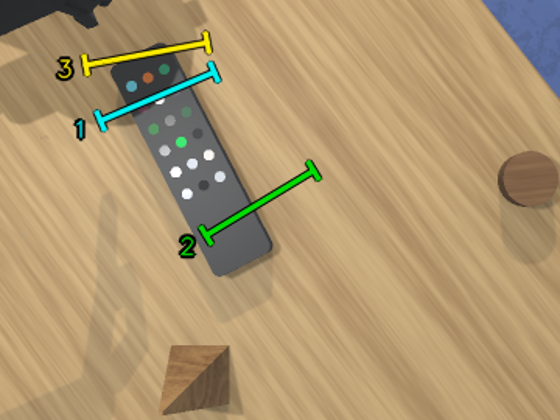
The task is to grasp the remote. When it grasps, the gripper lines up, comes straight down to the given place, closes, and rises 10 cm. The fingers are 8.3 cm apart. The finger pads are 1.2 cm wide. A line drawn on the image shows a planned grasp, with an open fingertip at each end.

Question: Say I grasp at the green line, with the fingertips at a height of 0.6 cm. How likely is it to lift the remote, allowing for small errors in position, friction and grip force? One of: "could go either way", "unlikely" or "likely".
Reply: unlikely
